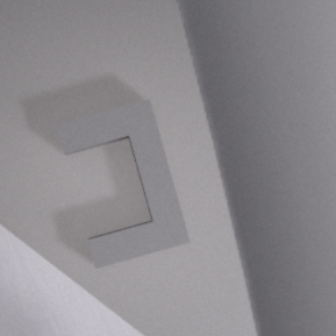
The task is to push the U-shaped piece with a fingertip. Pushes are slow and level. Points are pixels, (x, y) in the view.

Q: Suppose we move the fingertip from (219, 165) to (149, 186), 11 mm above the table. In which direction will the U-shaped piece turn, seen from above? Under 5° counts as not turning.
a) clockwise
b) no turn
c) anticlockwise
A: a
